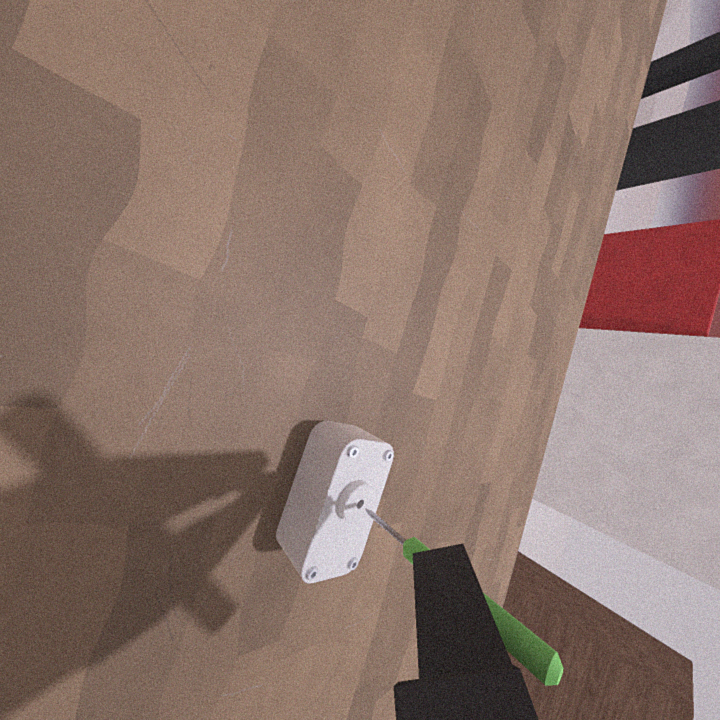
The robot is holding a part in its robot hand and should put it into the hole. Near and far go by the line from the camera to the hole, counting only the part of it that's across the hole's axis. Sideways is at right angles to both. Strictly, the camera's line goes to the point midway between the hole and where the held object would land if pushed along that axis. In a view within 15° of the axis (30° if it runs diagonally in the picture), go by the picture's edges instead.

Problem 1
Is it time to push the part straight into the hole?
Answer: Yes. It's lined up and straight, so guide it straight in.
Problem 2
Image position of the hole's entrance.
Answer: (360, 504)
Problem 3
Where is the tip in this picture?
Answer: (365, 508)
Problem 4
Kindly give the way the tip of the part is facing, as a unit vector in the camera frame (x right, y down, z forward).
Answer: [-0.62, -0.16, 0.77]
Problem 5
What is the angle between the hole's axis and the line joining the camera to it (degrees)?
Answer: 52.5 degrees
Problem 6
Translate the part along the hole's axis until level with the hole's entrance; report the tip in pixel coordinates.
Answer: (359, 503)
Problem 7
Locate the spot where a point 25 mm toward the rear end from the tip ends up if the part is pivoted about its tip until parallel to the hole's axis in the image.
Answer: (409, 546)
